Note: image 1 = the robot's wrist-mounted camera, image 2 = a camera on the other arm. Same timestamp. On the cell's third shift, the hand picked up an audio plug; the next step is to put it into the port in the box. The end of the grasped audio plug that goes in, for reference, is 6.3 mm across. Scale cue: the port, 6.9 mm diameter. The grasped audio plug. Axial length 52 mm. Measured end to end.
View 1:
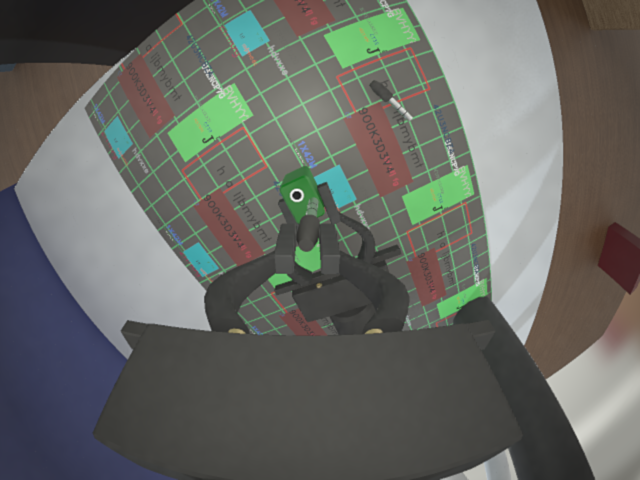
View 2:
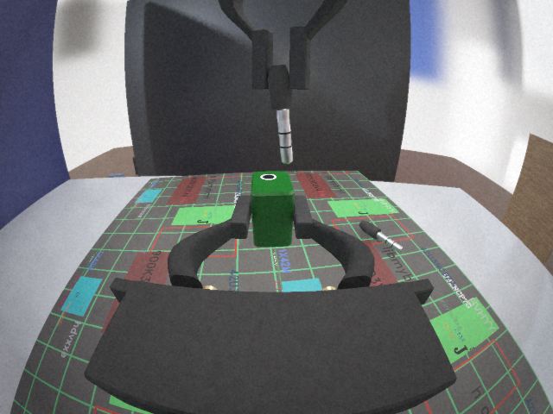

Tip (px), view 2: (287, 162)
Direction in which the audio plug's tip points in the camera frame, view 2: [0.10, 0.85, 0.51]
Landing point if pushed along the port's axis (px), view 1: (313, 196)
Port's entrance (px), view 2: (268, 176)

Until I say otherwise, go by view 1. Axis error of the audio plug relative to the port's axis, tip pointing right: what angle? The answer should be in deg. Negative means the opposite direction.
+4

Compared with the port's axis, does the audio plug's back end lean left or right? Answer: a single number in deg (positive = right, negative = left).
-4
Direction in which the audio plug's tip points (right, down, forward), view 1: [0.06, -0.53, 0.85]
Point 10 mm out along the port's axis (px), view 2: (268, 160)
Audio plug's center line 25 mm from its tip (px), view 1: (310, 219)
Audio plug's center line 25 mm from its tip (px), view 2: (283, 117)
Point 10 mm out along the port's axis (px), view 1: (296, 200)
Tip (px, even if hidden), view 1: (313, 201)

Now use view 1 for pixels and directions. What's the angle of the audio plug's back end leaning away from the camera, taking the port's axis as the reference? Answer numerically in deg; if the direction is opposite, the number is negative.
+5

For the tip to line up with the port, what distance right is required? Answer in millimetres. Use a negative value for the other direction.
-11.5

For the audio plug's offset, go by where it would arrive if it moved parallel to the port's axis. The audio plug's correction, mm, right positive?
-11.5 mm
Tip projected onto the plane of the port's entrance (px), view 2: (286, 180)
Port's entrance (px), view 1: (296, 195)

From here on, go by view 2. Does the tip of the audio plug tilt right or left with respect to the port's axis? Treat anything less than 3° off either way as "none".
Right
